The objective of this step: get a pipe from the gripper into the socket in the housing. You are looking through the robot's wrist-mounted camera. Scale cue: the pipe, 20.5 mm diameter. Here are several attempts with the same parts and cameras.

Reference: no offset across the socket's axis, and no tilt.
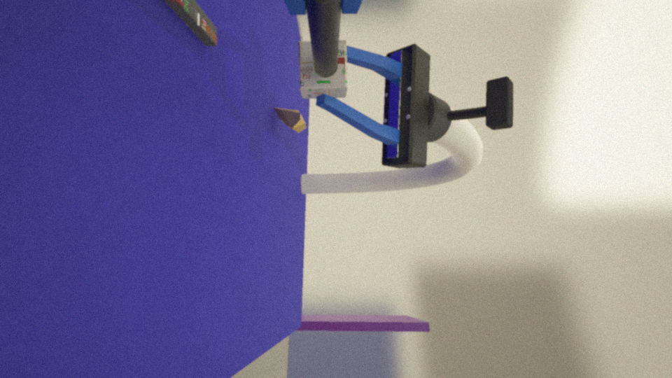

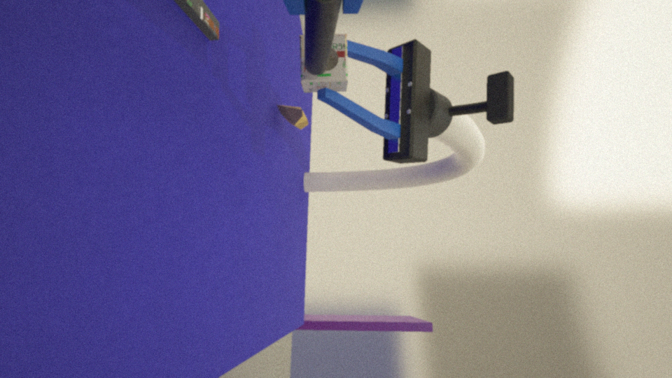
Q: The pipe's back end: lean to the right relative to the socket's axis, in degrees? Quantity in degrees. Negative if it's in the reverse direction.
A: 5.2

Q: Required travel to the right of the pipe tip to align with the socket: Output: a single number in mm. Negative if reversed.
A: 9.1
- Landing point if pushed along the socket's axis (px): [316, 67]

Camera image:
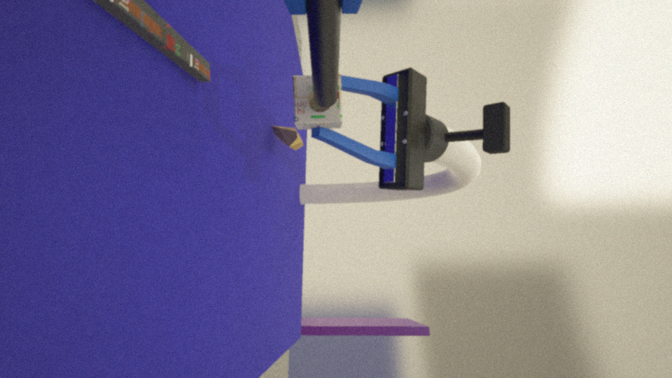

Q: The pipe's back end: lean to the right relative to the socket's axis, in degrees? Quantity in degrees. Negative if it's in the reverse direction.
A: -0.2

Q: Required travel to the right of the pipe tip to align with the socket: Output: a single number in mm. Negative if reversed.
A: -4.9
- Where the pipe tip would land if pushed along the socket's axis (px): [325, 99]

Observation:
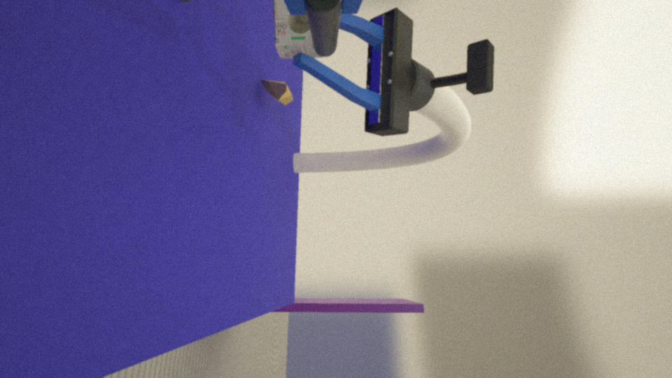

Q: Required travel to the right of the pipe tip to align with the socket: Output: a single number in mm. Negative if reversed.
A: -19.1
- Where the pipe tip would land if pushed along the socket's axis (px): [325, 48]

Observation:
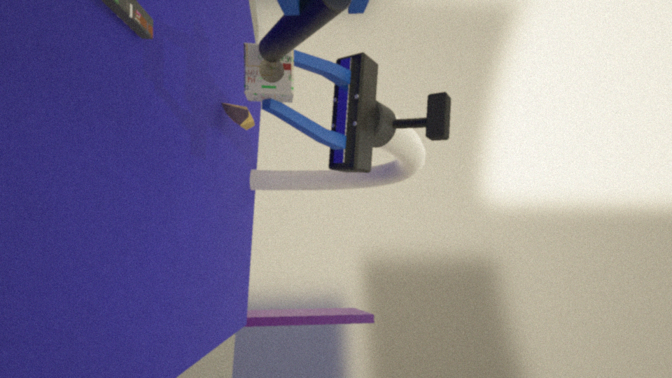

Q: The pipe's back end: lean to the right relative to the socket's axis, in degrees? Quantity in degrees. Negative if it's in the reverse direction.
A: 19.0
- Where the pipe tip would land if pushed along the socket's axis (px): [271, 55]

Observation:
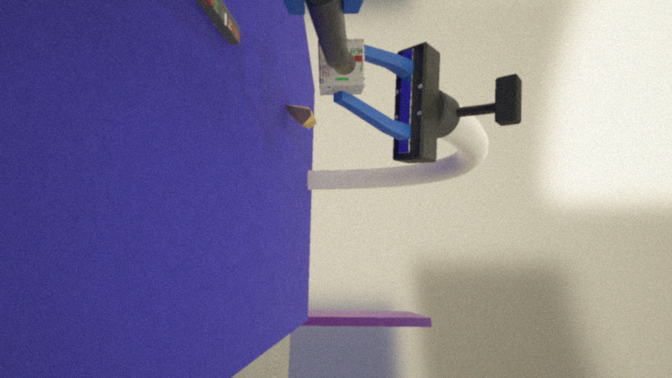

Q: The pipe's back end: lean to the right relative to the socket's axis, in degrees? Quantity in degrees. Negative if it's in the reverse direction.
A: -5.3

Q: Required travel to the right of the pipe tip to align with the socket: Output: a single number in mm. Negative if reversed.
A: 7.3
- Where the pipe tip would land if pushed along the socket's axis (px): [336, 63]

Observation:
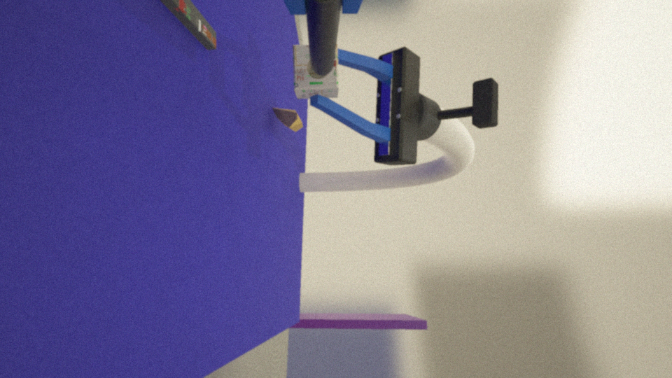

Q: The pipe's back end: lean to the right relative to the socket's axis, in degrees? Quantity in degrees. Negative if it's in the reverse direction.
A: 1.7

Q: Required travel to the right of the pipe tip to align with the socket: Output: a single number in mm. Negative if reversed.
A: -3.9
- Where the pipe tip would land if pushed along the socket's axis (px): [322, 73]

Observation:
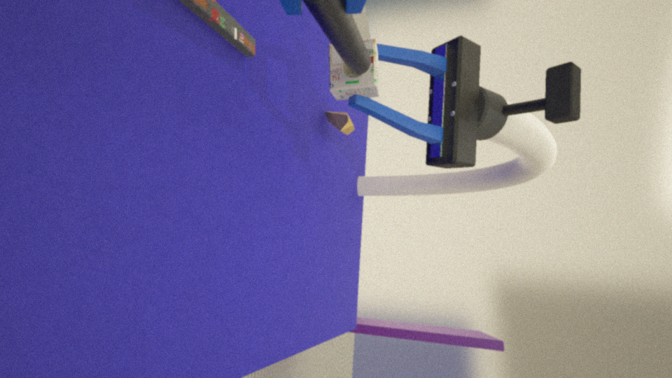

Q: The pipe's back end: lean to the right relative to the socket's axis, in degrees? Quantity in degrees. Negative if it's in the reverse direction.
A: -4.0

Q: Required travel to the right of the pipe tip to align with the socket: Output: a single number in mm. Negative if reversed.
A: -4.6
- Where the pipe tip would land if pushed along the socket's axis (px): [360, 67]
